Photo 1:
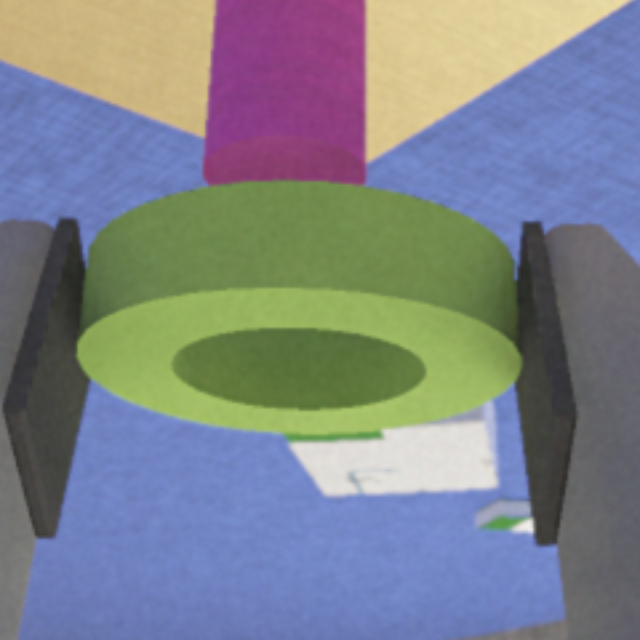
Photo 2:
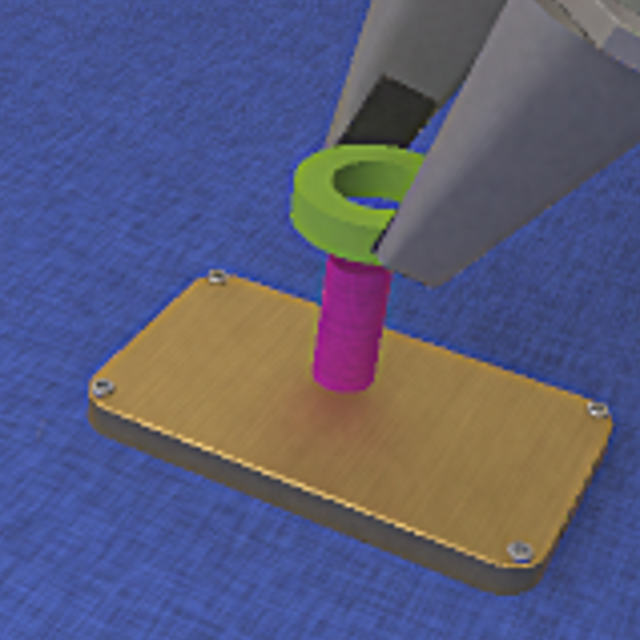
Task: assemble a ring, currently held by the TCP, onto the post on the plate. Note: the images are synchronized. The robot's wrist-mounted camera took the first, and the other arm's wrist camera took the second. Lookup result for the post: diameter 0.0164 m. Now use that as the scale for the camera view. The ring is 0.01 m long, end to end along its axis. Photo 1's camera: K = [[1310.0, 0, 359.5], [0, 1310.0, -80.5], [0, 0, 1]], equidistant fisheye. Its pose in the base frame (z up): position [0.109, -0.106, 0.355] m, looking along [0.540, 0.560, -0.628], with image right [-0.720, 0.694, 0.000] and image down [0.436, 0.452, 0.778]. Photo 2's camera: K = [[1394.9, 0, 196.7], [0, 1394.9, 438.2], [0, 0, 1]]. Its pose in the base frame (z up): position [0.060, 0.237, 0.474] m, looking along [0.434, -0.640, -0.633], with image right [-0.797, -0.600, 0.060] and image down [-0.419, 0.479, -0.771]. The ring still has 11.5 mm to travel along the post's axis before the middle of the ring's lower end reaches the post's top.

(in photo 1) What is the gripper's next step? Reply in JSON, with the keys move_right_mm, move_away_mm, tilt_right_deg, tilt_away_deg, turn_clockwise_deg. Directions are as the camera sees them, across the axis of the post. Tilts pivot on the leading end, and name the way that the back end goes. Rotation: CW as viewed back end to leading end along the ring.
{"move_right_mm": -1.9, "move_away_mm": 1.3, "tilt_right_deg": 0, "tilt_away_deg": 0, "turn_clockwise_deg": 0}
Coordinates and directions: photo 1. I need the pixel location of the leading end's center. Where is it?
(301, 276)
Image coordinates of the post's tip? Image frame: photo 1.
(284, 175)
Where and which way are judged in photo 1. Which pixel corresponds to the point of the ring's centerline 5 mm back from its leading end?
(299, 325)
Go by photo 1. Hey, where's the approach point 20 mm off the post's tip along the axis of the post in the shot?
(278, 364)
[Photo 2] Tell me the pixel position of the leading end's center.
(374, 220)
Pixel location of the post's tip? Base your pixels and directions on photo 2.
(361, 257)
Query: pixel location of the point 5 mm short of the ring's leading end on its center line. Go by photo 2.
(377, 202)
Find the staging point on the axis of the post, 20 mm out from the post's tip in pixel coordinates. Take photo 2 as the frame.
(372, 185)
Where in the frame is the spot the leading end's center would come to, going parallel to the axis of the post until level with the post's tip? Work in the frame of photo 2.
(368, 261)
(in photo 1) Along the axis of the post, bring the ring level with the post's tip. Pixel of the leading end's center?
(303, 170)
